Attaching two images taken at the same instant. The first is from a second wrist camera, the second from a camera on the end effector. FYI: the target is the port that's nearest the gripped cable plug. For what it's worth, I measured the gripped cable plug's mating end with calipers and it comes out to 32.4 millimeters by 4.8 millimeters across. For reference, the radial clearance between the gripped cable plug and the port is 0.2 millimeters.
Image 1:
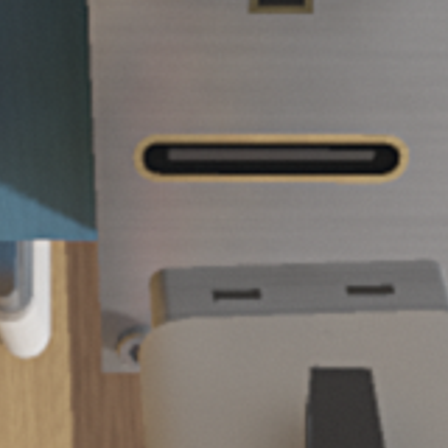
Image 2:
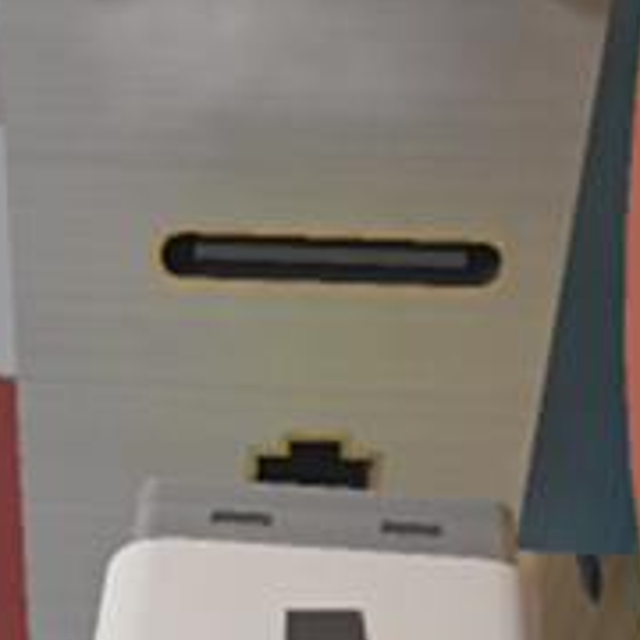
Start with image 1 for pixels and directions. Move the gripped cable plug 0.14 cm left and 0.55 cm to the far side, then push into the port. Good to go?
Not yet. Tilt the gripped cable plug's tail end 3 deg left, pivoting on its leading end. Then make that move, and guide it straight in.
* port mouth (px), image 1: [271, 158]
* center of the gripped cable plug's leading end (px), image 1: [296, 279]
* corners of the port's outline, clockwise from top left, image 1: [142, 140], [401, 141], [397, 176], [143, 175]
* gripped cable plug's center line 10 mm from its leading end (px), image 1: [307, 340]
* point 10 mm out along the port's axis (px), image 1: [276, 206]
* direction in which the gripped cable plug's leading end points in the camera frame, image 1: [-0.08, -0.72, 0.69]
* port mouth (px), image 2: [330, 260]
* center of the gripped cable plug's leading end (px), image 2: [326, 508]
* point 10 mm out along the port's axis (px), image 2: [333, 317]
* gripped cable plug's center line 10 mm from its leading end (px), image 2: [322, 582]
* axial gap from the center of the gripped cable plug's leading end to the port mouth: 3.10 cm
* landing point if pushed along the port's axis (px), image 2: [319, 310]
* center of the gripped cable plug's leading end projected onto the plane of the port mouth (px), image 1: [279, 120]
